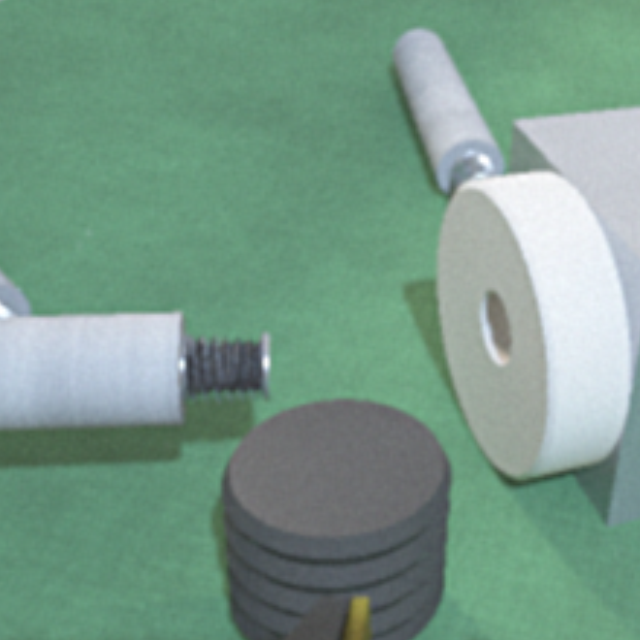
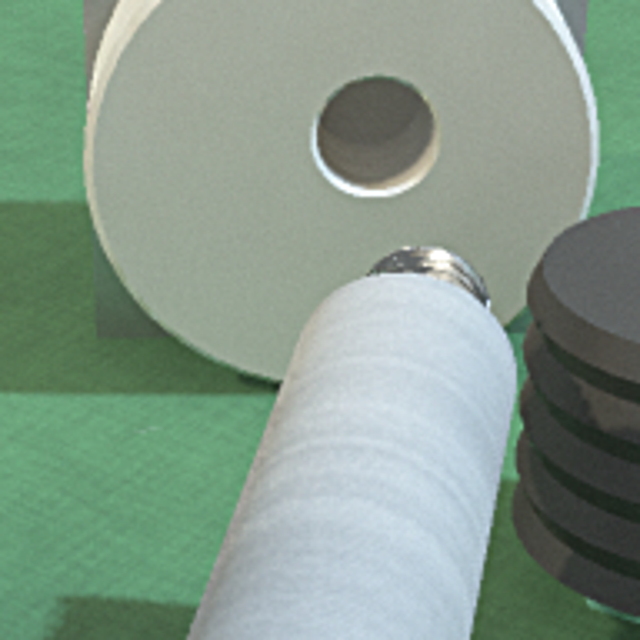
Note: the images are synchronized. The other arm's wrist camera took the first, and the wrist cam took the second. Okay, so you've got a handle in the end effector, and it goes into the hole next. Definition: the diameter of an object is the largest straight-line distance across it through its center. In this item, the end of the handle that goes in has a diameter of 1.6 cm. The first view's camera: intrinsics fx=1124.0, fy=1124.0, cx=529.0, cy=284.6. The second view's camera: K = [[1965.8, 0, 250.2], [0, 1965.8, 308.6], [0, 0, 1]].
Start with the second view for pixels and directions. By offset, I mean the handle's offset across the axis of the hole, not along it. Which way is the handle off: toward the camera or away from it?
Toward the camera, 1 mm.
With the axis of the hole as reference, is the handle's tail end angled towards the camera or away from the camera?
Towards
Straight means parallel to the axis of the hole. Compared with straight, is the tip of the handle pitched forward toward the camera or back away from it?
The tip is pitched back away from the camera.
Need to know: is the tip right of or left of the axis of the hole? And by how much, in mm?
1 mm right
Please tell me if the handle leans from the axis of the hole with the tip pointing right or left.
Right
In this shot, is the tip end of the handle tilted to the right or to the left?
It's tilted to the right.
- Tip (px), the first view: x=268, y=366
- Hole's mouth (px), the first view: x=496, y=327
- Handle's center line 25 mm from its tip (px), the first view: x=151, y=369
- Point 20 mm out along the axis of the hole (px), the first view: x=418, y=341
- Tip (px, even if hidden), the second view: x=424, y=303
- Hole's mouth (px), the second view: x=376, y=137
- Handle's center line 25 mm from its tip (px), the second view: x=397, y=401
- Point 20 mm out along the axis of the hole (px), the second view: x=388, y=192
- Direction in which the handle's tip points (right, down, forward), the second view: [0.20, -0.42, 0.88]
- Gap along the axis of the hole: 56 mm
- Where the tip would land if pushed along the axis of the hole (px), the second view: x=385, y=129
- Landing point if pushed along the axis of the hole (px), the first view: x=498, y=325
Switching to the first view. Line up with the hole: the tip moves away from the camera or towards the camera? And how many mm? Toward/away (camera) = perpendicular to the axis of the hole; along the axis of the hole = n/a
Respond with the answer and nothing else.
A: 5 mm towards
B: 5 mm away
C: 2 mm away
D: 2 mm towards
C
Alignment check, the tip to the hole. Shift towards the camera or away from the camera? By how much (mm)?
2 mm away
